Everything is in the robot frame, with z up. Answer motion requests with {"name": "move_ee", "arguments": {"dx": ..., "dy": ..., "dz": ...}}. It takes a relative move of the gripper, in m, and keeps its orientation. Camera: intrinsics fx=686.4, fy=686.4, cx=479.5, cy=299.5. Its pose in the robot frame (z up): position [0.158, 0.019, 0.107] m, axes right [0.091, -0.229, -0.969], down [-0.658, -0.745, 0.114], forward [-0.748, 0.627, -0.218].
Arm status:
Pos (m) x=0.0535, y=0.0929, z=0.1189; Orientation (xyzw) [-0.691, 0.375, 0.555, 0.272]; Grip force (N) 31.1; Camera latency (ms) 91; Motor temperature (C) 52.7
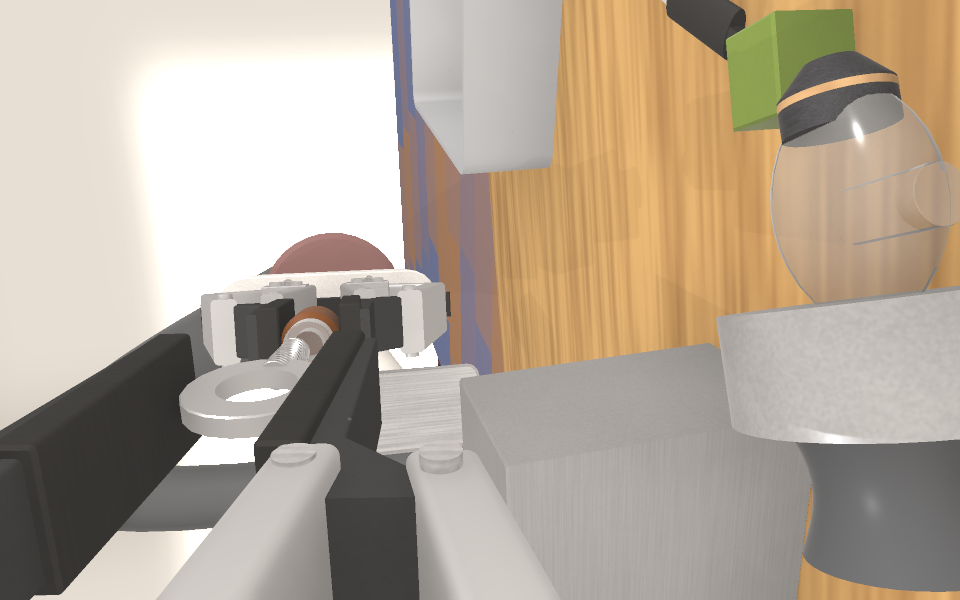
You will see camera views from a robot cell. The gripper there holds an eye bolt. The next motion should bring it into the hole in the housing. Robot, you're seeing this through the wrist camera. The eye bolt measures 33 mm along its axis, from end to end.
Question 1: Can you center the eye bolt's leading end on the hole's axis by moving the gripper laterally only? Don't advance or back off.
{"name": "move_ee", "arguments": {"dx": -0.0017, "dy": -0.0017, "dz": -0.0001}}
